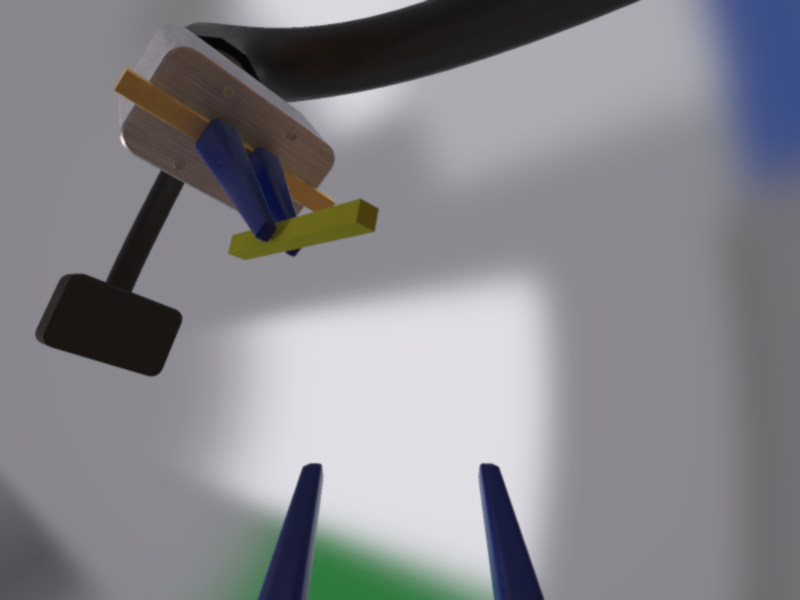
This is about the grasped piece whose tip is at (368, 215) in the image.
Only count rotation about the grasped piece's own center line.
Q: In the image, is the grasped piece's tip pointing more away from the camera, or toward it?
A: toward

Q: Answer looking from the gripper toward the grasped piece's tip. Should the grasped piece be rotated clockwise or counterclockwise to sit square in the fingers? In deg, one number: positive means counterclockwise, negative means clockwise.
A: 5.7

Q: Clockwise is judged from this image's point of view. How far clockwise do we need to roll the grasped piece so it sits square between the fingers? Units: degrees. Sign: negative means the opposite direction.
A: 5.7
